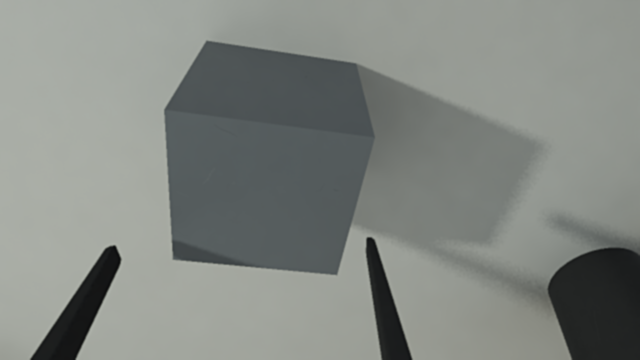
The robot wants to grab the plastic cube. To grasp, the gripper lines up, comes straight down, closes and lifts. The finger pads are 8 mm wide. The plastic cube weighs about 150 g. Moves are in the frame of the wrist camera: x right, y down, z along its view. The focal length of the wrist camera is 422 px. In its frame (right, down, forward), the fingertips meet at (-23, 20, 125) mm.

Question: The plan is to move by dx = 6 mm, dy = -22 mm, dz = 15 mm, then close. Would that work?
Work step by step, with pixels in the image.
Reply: Open fingertips: (159, 177) and (380, 170)
Their height above the table: 39 mm
Way in: clear.
The fingers overlap it by 16 mm from their tips.
Width at the pads: 57 mm
Once gripped, the pads press on it about 10° from head-on.
Weight: about 150 g
Center of mass: (270, 155), 1 mm horizontally from the middle of where it's gripped
The pads can hold that.
Answer: Yes

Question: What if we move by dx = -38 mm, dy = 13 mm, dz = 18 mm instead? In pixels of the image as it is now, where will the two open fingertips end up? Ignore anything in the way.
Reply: (32, 281) and (248, 274)

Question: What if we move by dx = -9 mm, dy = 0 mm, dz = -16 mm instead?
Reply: (53, 263) and (336, 254)

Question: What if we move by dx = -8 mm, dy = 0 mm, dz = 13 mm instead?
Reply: (113, 245) and (337, 238)

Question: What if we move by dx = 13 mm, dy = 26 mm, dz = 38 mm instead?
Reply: (200, 303) and (389, 296)
